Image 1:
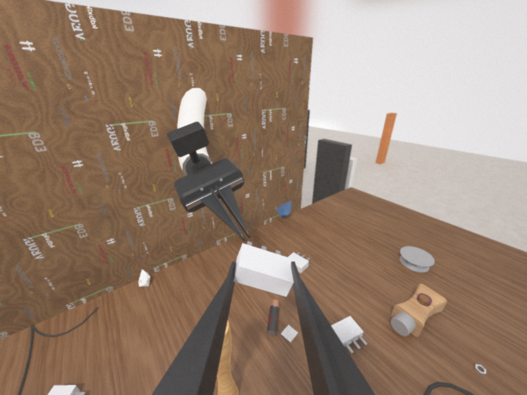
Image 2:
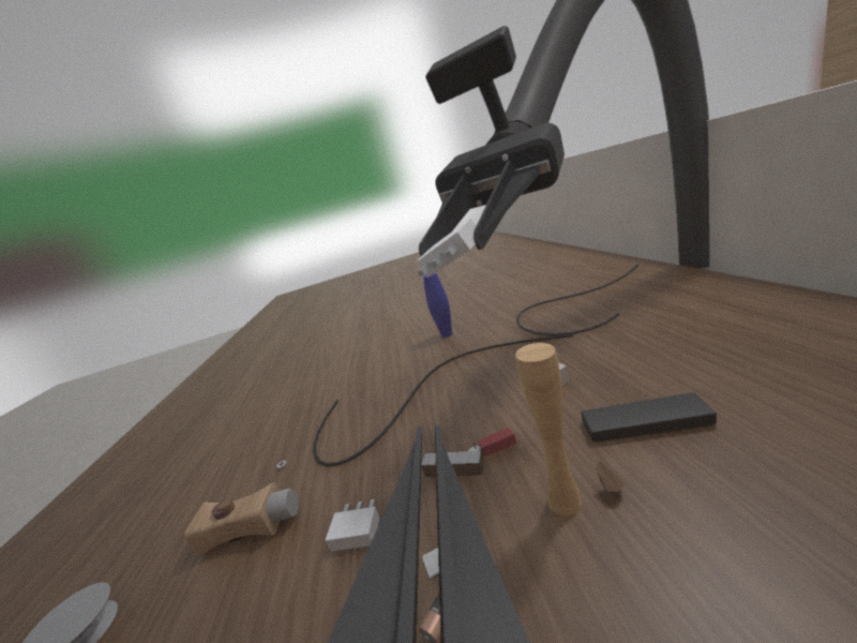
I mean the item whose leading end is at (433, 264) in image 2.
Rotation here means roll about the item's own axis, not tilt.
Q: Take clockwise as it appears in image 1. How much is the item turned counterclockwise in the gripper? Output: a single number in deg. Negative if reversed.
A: -20
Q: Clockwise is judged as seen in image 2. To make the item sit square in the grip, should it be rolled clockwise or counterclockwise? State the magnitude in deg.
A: clockwise, 20 deg
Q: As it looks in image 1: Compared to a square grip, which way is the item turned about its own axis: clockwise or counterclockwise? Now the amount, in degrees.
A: clockwise, 20 deg
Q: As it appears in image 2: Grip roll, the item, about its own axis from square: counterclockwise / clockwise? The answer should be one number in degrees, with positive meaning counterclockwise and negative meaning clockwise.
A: +20
